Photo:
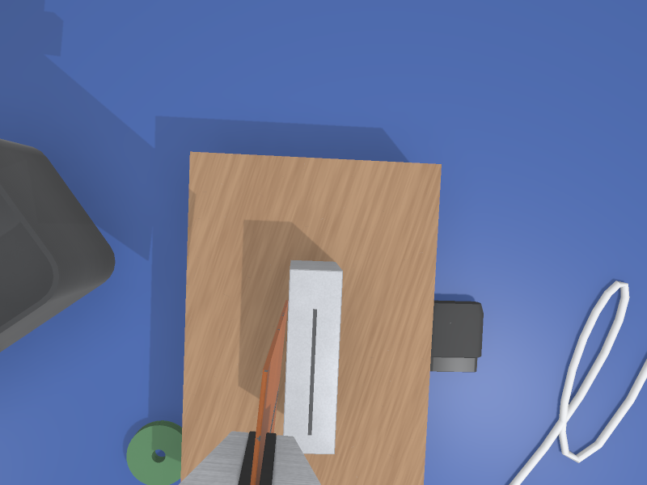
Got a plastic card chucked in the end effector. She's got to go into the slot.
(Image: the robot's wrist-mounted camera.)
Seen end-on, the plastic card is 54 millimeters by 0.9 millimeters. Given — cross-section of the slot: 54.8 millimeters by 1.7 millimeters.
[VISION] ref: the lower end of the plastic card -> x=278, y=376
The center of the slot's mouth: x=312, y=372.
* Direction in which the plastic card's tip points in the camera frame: [-0.03, -0.03, 1.00]
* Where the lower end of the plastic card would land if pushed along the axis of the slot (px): x=281, y=348
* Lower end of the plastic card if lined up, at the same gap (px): x=315, y=406
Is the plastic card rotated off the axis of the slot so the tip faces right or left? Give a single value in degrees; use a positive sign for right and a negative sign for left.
1
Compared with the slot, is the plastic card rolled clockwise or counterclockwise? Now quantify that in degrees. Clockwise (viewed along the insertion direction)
Clockwise, 4°
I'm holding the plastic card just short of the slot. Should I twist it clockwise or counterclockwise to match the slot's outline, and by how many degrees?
Counterclockwise, 4 degrees.
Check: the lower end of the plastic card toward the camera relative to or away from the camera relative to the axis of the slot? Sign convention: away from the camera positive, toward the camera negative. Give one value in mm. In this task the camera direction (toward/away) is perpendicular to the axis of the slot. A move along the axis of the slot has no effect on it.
-10.8
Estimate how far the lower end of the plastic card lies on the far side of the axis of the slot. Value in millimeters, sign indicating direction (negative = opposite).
-10.8
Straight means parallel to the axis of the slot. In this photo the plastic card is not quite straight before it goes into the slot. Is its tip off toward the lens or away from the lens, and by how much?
Away from the lens, 2°
